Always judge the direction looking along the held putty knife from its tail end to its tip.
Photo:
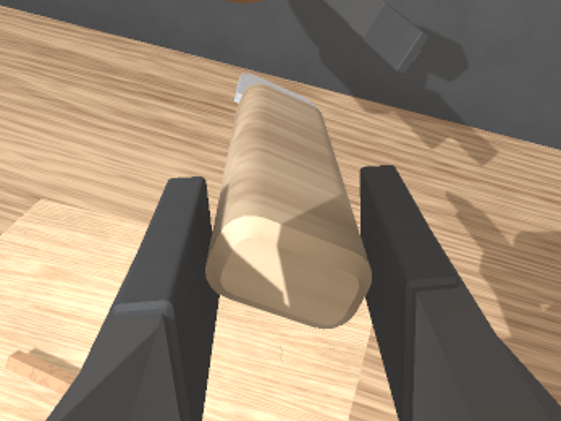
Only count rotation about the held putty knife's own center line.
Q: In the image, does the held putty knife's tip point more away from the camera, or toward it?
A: away

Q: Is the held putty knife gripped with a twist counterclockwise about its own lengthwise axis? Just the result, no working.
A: no
